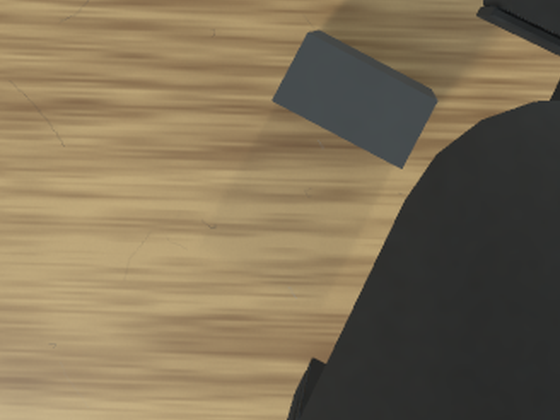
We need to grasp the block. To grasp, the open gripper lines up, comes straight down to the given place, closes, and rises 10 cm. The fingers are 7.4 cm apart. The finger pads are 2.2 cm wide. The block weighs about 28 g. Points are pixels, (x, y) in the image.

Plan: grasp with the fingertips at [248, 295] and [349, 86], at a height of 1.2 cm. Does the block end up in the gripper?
No.
